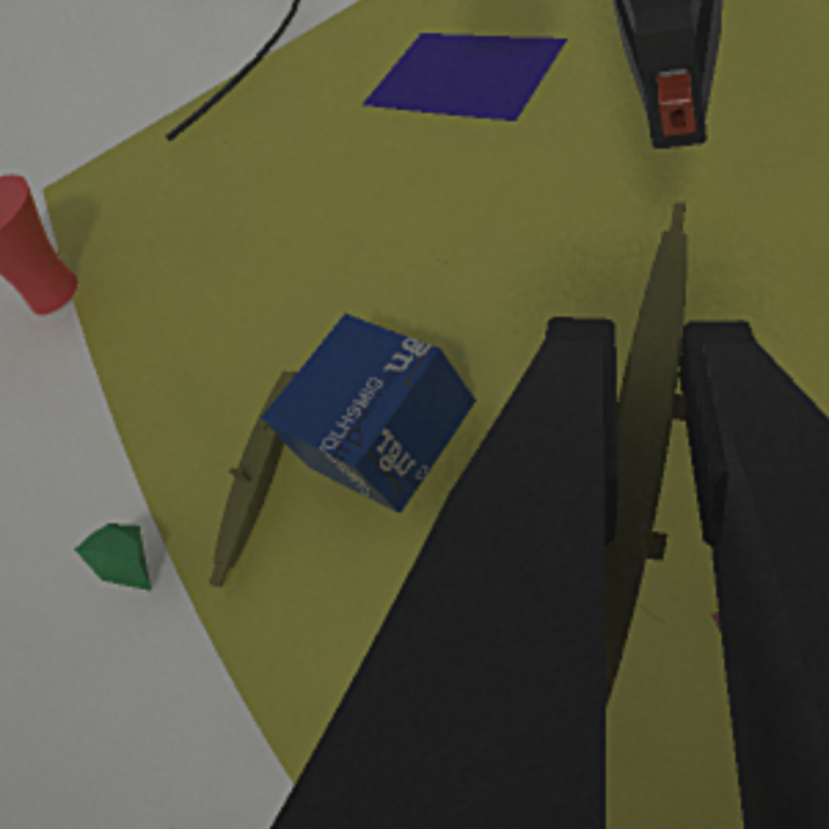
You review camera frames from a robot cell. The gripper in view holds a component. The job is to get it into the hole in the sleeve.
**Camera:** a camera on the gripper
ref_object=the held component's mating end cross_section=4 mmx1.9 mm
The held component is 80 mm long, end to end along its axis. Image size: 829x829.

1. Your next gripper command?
Tilt the component's back end 9° right, pivoting on its tip. Roll it 11° counterclockwise, as seen from its back end. Shift the component 1.0 mm right. Then guide it straight in.
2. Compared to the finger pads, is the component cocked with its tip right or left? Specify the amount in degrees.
9° right
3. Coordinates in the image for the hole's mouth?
(677, 118)
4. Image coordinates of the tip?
(679, 209)
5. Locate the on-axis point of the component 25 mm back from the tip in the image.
(658, 337)
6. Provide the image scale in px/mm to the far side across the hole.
4.4
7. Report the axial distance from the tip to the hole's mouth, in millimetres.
22.6
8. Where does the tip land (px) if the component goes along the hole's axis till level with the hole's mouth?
(672, 120)
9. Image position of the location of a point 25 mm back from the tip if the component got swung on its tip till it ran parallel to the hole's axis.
(688, 335)
